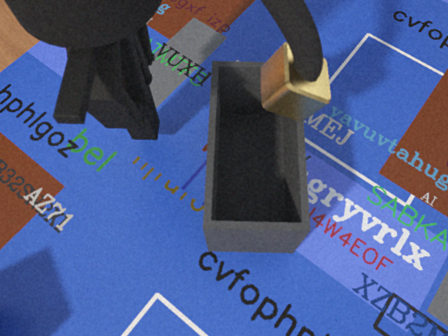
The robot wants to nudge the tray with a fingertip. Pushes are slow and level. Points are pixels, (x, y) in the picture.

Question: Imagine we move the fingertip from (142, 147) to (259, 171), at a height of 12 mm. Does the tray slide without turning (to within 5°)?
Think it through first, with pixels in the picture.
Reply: In the picture, it goes mostly right.
The center of mass is at (252, 161). Projected to the push's height, it's at (251, 169).
The push's line passes through the center of mass.
Pushing right, through the center of mass, slides it with almost no turn.
Answer: Yes
